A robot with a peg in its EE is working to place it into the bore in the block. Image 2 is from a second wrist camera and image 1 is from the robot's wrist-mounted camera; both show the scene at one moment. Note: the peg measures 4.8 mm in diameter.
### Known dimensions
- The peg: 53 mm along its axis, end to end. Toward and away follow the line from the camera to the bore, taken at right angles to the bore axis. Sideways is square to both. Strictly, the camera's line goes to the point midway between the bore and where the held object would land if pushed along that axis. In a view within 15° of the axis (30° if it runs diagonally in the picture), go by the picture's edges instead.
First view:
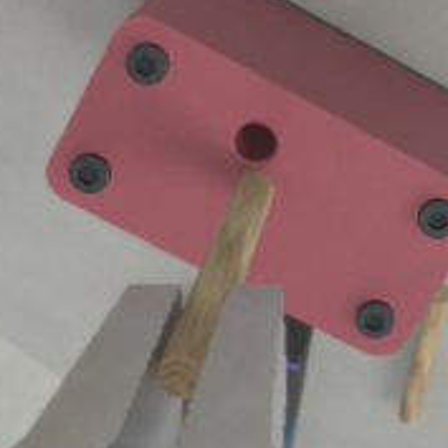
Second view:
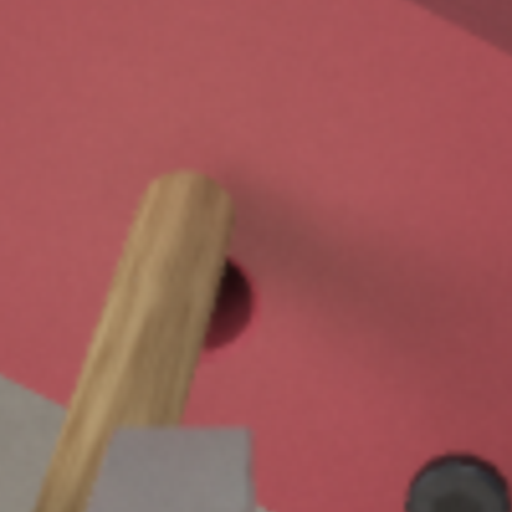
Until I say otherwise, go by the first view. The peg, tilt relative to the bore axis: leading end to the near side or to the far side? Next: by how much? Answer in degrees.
far side, 1.5 degrees
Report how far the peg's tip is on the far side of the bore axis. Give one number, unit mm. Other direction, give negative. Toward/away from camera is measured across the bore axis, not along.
+5.2
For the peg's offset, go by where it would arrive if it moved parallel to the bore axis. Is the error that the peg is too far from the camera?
Yes
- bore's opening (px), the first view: (254, 143)
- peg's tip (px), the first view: (255, 188)
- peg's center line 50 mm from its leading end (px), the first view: (188, 361)
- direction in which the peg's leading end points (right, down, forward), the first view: [0.00, -0.29, 0.96]
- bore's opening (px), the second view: (198, 305)
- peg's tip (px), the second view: (187, 216)
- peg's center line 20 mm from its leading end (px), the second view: (131, 396)
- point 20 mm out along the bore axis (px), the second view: (145, 481)
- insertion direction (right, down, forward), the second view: [0.00, -0.33, 0.94]
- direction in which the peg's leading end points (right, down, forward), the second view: [0.00, -0.36, 0.93]
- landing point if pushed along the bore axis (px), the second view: (191, 202)
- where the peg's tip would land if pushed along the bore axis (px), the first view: (257, 183)
